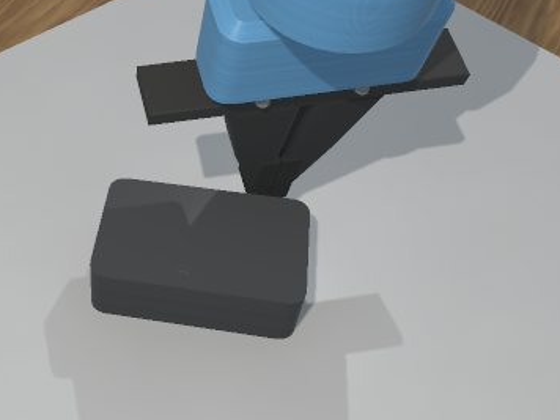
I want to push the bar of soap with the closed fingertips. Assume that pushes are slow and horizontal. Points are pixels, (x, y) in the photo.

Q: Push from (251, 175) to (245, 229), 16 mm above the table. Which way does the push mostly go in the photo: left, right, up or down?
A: down

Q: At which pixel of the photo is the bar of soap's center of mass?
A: (199, 255)

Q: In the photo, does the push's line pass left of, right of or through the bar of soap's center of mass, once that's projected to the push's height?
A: Right of it

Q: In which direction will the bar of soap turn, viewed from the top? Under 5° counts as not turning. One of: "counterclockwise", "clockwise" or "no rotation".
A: clockwise
